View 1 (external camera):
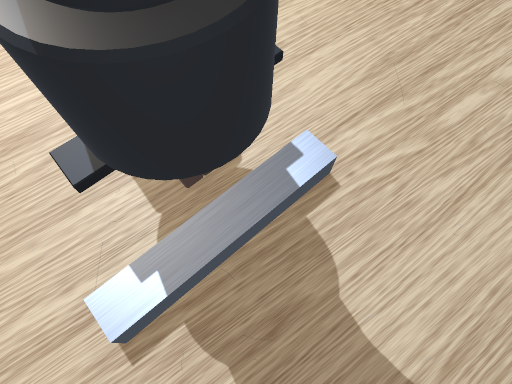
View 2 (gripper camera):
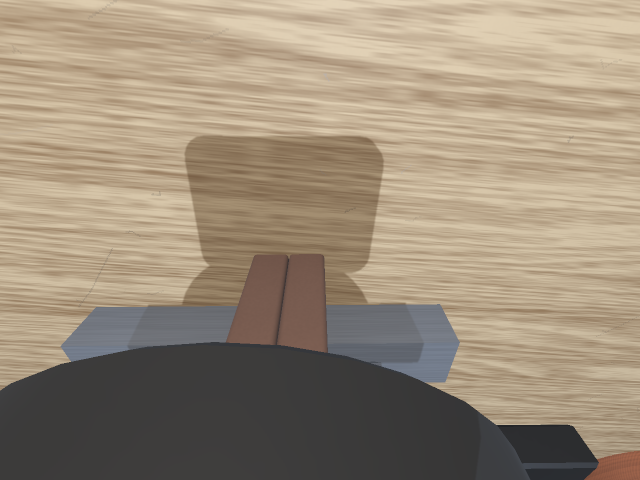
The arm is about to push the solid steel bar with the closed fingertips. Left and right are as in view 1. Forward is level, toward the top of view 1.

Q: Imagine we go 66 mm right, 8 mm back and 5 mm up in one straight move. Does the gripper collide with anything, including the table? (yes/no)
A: yes
